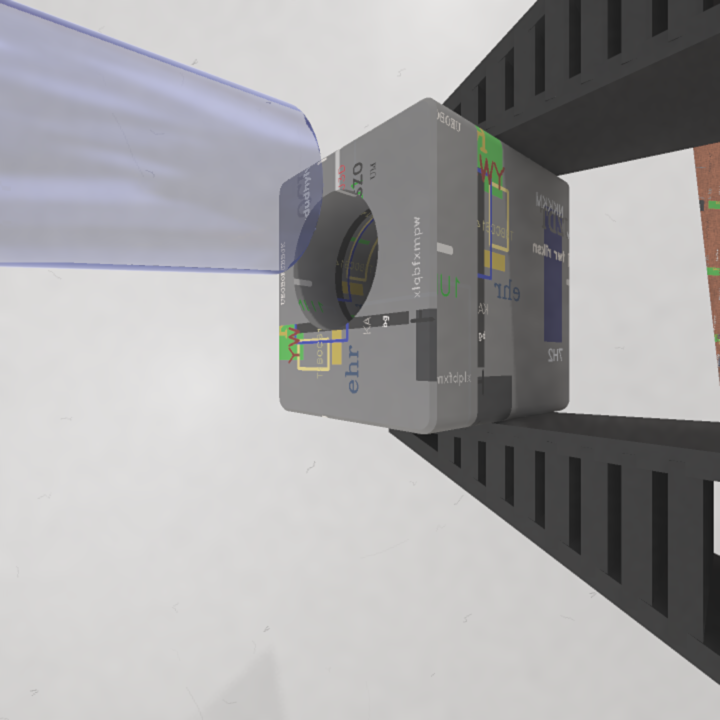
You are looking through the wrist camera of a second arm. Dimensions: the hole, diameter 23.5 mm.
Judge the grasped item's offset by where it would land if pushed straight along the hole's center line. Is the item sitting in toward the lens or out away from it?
in
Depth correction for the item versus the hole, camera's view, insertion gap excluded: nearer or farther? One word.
farther
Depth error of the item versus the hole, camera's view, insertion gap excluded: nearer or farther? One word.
nearer
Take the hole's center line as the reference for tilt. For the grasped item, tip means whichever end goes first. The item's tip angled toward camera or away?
away
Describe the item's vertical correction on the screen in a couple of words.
Move it down
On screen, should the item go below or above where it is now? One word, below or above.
below
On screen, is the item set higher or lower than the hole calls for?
higher
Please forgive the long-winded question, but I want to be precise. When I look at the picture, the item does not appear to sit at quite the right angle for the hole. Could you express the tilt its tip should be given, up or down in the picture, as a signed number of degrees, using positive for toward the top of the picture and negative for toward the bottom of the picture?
-5°
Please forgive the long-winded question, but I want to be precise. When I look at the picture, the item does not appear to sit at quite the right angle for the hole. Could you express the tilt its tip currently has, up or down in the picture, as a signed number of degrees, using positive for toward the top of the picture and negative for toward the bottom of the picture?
+5°
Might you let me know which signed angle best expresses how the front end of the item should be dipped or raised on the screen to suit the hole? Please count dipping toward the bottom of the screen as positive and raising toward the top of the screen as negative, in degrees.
+5°
